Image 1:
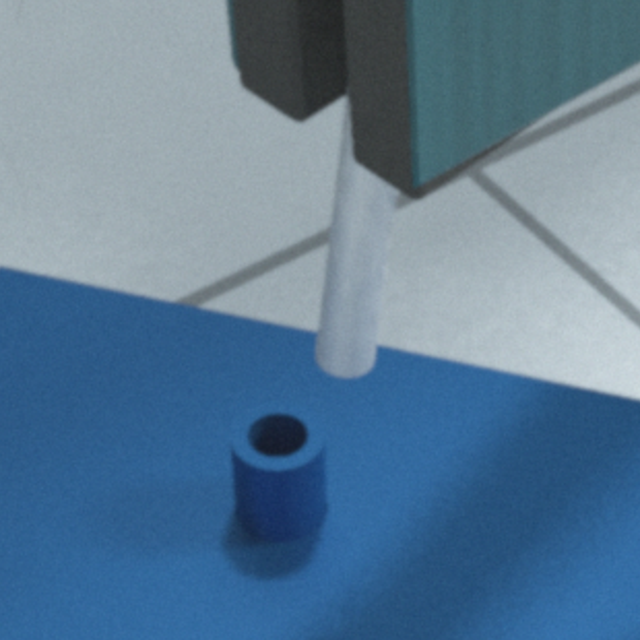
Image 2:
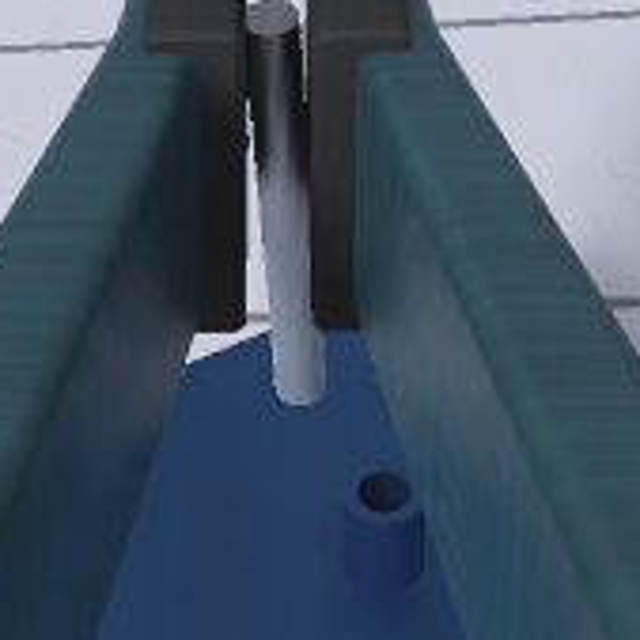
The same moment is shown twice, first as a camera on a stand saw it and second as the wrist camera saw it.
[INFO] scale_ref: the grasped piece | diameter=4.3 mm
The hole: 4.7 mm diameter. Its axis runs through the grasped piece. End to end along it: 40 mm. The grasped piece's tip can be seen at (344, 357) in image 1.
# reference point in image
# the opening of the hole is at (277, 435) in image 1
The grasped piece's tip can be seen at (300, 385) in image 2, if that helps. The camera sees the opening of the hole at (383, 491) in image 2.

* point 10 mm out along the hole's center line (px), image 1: (273, 342)
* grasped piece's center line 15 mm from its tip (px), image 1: (365, 196)
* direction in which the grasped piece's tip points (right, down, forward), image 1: [-0.05, 0.76, 0.64]
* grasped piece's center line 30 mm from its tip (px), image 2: (278, 118)
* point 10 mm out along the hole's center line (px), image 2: (384, 405)
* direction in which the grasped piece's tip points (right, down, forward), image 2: [0.05, 0.84, 0.54]
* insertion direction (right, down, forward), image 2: [0.01, 0.90, 0.44]
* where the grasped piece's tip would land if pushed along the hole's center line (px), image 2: (302, 499)
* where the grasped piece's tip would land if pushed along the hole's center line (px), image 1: (347, 480)
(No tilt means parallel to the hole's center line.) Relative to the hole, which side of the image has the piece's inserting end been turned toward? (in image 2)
Right
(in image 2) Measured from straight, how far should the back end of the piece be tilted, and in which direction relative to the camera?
6°, away from the camera
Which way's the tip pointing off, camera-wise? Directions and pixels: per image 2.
Away from the camera.
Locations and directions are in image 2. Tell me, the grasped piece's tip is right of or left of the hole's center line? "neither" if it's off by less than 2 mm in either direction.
left
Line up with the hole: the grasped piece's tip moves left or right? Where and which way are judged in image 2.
right
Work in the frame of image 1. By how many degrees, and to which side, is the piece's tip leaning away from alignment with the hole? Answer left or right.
6 degrees, left
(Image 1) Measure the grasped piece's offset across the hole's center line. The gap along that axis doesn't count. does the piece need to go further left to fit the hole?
yes
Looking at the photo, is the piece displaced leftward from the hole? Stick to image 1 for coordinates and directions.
No
